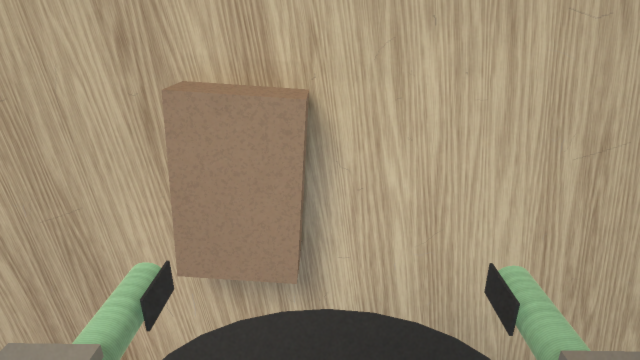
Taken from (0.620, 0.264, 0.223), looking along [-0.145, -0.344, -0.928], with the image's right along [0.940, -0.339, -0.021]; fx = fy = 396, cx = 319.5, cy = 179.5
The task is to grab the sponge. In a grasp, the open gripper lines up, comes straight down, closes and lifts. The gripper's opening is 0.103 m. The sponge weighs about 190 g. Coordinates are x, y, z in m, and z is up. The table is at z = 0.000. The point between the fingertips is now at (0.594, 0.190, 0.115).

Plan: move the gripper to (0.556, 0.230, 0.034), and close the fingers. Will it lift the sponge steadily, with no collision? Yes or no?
No

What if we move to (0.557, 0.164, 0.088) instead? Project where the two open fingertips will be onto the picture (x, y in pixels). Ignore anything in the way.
(148, 310) and (388, 312)

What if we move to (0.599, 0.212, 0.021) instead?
(227, 134) and (422, 135)

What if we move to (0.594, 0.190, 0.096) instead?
(190, 244) and (467, 246)

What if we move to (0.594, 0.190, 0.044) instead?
(225, 190) and (433, 191)

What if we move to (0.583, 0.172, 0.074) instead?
(205, 259) and (437, 261)
